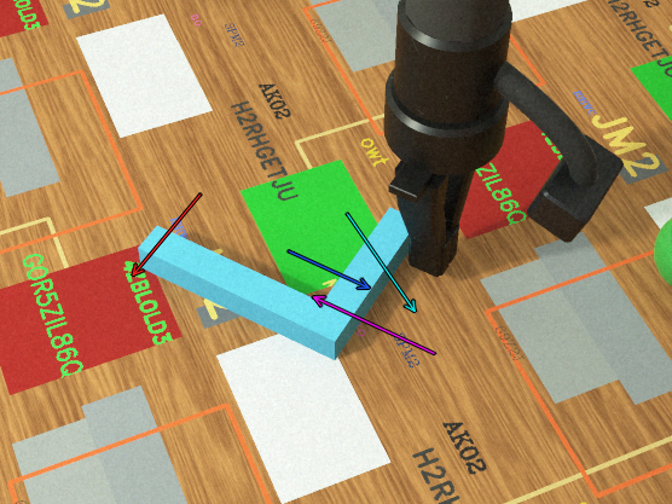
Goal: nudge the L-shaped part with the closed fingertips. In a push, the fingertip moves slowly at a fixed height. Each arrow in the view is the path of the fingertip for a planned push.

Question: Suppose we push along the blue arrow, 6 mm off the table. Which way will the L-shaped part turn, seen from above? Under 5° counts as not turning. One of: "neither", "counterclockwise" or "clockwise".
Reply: clockwise
